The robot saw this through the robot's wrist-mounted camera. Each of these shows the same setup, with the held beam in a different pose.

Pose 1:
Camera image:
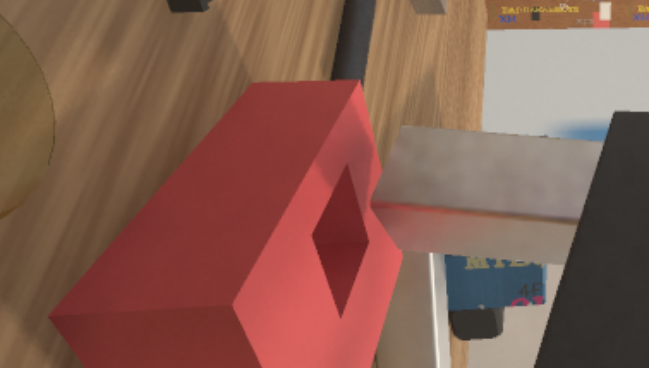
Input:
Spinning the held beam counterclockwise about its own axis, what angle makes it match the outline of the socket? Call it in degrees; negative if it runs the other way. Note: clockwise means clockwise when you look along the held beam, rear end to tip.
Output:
-20

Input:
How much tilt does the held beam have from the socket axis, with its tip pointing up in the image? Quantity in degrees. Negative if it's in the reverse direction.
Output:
+8

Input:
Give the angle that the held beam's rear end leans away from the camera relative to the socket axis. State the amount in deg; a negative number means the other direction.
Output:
-9

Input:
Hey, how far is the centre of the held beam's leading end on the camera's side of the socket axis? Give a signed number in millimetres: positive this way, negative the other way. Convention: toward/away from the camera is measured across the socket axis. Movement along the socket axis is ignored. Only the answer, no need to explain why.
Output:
-11
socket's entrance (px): x=344, y=239
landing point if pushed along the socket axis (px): x=363, y=189

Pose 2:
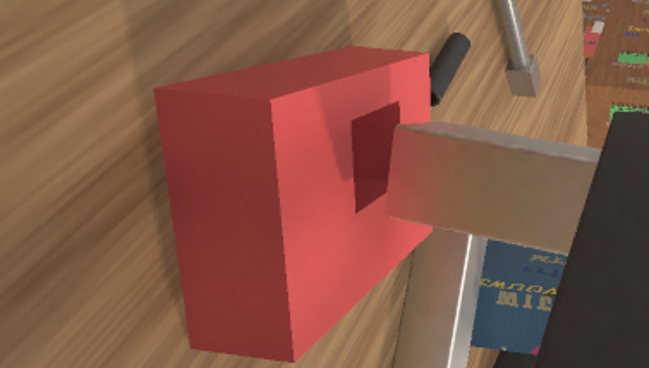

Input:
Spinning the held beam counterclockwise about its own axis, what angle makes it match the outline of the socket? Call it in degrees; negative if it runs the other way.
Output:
+11

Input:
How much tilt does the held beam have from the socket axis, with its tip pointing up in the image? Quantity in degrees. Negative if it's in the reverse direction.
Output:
+4

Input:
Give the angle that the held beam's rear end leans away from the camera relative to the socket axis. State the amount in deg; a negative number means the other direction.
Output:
-7

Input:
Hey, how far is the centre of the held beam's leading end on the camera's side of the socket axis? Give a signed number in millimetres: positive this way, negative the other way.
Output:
+2
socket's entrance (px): x=378, y=154
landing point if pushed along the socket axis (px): x=372, y=161

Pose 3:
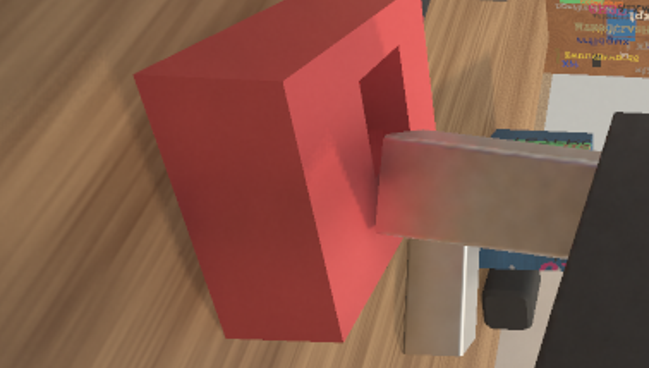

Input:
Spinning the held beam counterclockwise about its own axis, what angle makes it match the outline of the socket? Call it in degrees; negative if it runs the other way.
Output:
+23

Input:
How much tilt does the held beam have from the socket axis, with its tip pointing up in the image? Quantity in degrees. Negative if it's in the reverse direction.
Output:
+5

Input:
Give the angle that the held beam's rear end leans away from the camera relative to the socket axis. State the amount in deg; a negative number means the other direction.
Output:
-4

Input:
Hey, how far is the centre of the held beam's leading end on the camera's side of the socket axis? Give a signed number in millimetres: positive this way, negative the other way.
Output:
-3
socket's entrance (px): x=387, y=109
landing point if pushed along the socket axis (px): x=388, y=177

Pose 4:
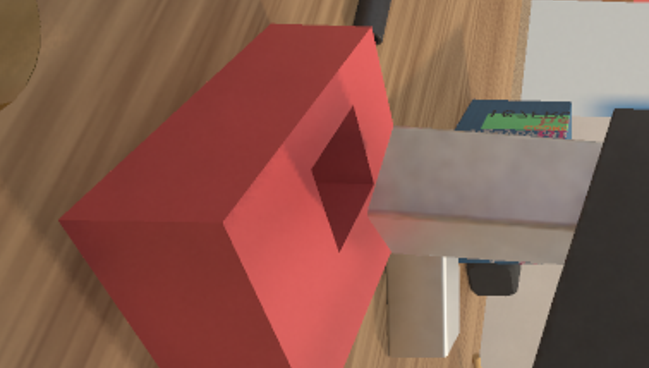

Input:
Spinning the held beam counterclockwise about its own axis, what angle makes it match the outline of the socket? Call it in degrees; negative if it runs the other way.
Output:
-22

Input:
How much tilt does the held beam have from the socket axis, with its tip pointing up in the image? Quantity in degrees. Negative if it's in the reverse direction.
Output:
+3

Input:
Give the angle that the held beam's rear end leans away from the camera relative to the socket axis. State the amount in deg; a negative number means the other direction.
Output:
0

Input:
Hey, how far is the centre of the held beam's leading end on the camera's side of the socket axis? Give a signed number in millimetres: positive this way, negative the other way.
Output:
-2
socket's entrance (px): x=346, y=177
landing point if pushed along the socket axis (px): x=350, y=189

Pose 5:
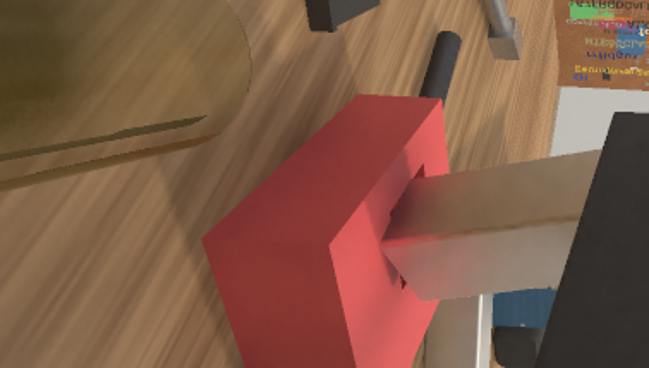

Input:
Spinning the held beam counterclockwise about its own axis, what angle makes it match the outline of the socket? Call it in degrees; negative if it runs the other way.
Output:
-12

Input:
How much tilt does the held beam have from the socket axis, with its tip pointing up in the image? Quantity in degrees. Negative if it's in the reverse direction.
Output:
-10

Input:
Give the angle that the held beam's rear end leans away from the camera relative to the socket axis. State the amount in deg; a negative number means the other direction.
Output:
-12

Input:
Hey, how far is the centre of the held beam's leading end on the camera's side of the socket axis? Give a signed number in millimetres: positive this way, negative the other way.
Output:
+5
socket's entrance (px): x=413, y=224
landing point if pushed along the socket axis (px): x=403, y=239

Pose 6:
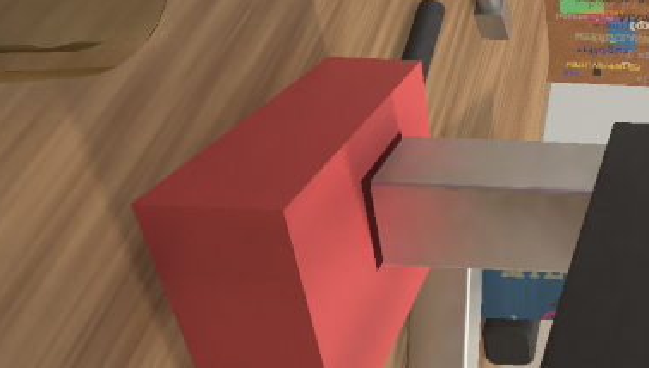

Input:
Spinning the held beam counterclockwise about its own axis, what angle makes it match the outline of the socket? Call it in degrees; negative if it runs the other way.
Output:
0

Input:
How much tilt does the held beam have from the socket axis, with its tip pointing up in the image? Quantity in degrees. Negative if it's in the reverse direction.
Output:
0

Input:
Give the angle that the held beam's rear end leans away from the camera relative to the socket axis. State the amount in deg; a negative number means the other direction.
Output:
0

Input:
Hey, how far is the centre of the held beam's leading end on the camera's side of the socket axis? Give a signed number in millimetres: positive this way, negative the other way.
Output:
0
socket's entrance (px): x=389, y=198
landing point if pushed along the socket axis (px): x=389, y=198

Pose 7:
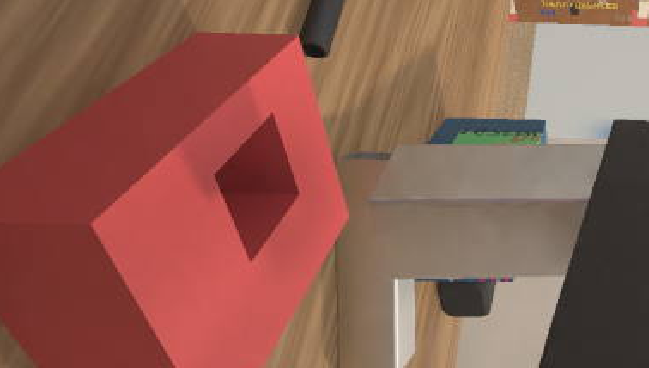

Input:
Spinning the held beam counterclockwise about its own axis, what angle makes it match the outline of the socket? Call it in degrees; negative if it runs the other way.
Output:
+1

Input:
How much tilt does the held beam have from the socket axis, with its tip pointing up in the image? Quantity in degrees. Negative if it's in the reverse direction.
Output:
-2

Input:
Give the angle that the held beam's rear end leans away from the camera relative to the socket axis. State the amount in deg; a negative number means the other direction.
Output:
+1

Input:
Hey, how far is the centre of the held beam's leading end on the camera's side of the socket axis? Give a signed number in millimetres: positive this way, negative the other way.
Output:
-3
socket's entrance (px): x=262, y=185
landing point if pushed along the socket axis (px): x=268, y=207

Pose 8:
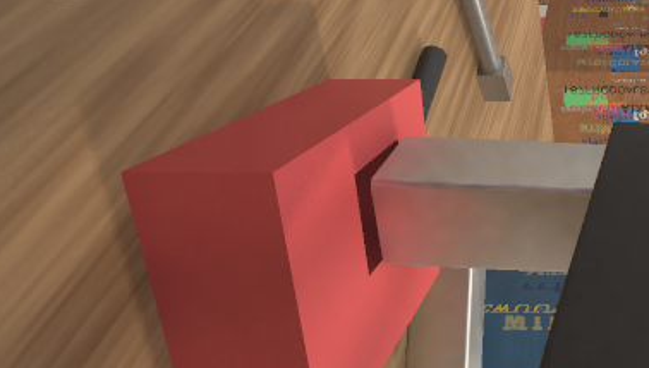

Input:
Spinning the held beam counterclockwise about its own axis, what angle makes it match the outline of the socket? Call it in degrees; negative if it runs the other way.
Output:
-9

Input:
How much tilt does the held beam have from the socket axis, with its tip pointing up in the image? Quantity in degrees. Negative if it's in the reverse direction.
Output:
+2

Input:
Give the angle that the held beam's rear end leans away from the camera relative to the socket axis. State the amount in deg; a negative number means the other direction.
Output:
+1

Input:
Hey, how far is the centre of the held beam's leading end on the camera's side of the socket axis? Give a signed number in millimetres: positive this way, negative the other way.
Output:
-1
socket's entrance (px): x=384, y=203
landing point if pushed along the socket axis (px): x=387, y=198
